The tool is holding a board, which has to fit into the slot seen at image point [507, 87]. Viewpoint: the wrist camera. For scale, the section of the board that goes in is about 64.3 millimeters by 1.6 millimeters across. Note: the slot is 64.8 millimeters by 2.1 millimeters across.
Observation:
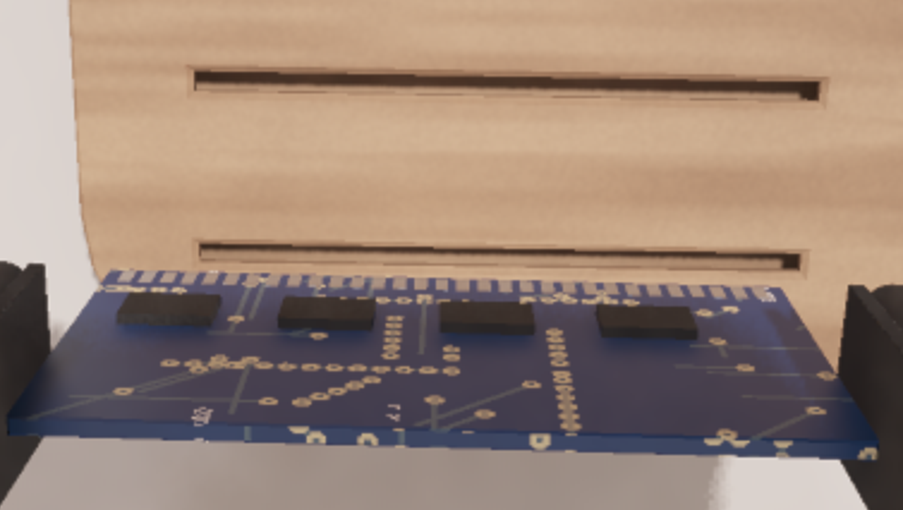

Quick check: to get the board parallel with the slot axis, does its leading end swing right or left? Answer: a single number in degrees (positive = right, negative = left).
-1.9
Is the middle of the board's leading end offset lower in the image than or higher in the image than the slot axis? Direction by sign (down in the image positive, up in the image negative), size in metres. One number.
+0.0161
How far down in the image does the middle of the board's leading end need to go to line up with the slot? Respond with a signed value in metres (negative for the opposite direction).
-0.0161
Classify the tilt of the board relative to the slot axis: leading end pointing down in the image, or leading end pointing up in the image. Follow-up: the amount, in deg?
up, 0.8 degrees
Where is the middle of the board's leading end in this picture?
(443, 285)
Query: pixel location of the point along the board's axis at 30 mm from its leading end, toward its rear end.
(440, 402)
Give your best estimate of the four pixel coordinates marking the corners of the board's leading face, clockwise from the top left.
(122, 269), (768, 286), (766, 301), (123, 284)
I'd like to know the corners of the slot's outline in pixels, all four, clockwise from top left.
(199, 72), (816, 82), (813, 103), (200, 92)
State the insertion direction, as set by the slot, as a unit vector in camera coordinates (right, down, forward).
[0.00, -0.35, 0.94]
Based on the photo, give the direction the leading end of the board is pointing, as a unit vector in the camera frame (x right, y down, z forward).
[0.03, -0.36, 0.93]
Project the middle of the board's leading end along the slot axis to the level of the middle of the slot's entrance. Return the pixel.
(439, 238)
